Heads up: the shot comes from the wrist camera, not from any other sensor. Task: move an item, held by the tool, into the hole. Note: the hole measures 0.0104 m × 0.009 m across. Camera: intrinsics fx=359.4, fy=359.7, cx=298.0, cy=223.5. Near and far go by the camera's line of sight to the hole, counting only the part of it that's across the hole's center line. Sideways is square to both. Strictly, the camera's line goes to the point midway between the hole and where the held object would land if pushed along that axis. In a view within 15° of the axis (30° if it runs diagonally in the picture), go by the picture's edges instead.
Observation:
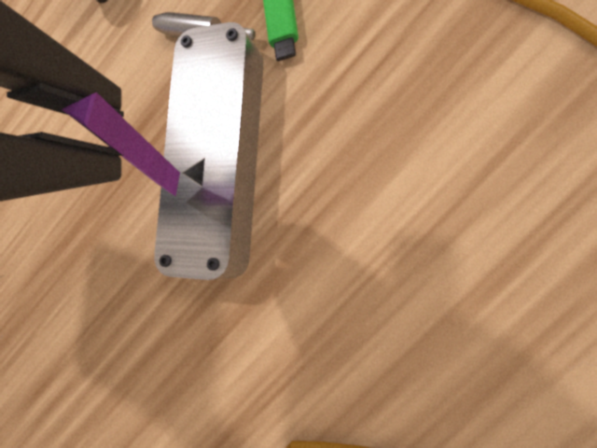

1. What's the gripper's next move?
Swing the item's back end 13 deg down in the image and 5 deg away from the camera, pivoting on its tip. Move the item 7.2 mm up in the image and 1.6 mm toward the camera. Then guide it straight in.
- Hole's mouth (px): (196, 172)
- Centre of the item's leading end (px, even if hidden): (171, 184)
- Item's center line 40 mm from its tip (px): (91, 117)
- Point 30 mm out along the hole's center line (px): (135, 145)
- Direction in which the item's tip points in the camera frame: [0.14, 0.29, 0.95]
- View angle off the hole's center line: 36 deg
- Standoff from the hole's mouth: 7.8 mm
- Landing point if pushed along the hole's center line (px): (185, 189)
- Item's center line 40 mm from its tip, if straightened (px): (63, 148)
